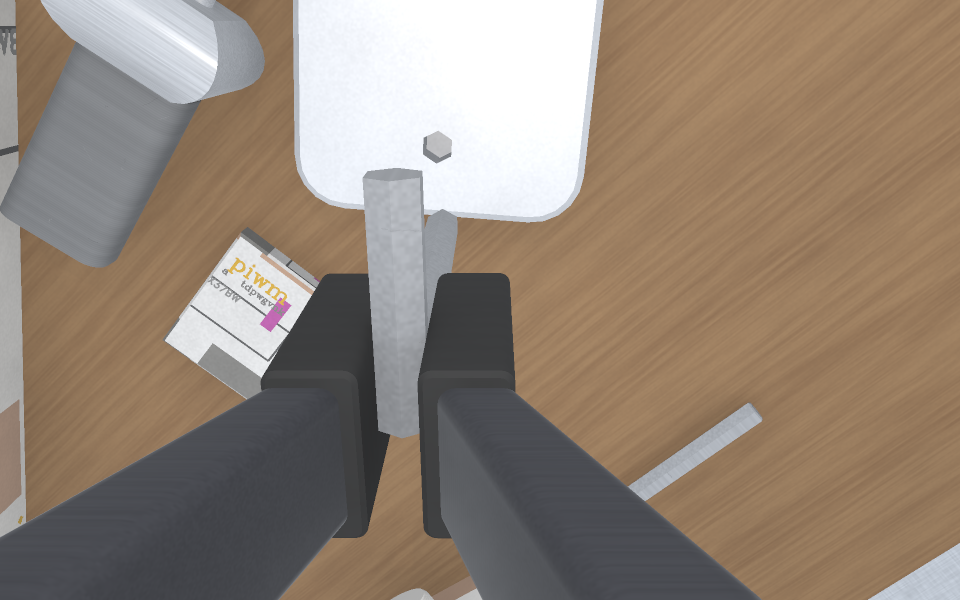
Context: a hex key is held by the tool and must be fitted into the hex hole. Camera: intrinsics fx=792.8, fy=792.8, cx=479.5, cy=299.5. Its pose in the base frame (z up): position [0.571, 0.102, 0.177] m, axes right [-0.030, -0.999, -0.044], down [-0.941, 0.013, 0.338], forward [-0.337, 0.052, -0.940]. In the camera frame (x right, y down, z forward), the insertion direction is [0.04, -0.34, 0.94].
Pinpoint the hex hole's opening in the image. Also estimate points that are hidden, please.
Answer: (437,147)
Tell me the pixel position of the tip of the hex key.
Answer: (443,224)
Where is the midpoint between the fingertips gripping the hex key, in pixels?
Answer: (417,340)
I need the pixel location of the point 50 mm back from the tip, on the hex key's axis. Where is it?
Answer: (418,332)
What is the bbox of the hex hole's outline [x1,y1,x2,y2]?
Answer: [422, 131, 451, 162]
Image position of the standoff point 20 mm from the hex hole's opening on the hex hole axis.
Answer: (427,164)
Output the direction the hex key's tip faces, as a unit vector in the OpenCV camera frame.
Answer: [0.02, -0.36, 0.93]
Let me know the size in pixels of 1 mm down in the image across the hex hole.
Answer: 4.8
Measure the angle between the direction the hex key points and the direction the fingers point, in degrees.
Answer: 0°
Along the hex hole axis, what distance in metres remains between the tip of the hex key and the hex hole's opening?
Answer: Hard to tell when looking along the axis: roughly 0.0200 to 0.0370 m. A side view would settle it.
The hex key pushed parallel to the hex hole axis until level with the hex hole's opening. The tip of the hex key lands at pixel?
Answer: (453,196)
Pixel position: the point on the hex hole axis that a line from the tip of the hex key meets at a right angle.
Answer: (424,168)
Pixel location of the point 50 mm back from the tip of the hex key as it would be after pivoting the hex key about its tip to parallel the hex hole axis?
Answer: (407,324)
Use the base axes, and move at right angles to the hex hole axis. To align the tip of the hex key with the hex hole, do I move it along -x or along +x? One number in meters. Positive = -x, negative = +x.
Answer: -0.0104
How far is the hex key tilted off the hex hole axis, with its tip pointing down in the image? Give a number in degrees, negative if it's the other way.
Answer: -1
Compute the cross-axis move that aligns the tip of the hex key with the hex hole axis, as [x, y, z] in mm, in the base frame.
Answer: [10.4, 2.8, 0.0]
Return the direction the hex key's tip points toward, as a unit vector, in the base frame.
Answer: [0.02, 0.03, -1.00]
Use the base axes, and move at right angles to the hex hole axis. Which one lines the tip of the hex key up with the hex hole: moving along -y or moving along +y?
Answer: +y
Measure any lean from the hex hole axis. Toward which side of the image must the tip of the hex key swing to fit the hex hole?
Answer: Right
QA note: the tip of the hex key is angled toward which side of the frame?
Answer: Left
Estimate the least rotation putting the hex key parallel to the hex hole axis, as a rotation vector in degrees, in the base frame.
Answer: [-2, 1, 0]
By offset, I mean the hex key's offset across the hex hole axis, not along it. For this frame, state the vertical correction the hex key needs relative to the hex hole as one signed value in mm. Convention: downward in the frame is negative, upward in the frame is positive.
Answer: +10.3 mm
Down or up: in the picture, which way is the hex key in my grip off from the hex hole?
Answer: down
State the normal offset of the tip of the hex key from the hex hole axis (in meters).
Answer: 0.0108 m
